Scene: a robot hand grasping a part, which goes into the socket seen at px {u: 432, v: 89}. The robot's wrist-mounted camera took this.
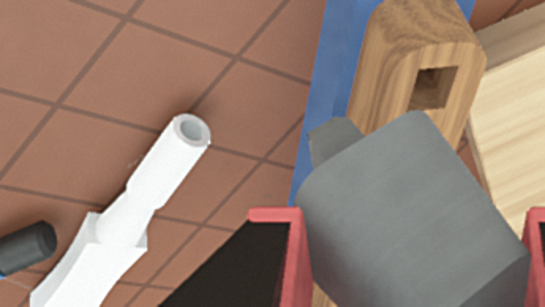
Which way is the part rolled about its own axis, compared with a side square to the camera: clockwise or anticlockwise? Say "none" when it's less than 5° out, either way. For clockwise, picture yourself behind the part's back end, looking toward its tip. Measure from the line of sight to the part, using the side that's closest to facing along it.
Clockwise
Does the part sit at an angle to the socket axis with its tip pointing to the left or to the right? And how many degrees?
19° left
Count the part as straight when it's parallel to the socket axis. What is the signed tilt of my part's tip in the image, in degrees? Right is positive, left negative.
-19°
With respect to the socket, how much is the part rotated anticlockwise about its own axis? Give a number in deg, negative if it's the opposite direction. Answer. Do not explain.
13
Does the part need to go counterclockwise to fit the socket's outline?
No
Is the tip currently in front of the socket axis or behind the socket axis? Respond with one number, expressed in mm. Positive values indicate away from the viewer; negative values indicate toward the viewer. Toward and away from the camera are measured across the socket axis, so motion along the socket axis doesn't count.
-17.4
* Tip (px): x=323, y=140
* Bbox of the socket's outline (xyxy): [405, 65, 459, 112]
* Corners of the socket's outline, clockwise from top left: x=418, y=69, x=459, y=65, x=445, y=108, x=405, y=112
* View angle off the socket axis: 53°
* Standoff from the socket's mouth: 14.3 mm
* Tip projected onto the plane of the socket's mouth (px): x=304, y=74
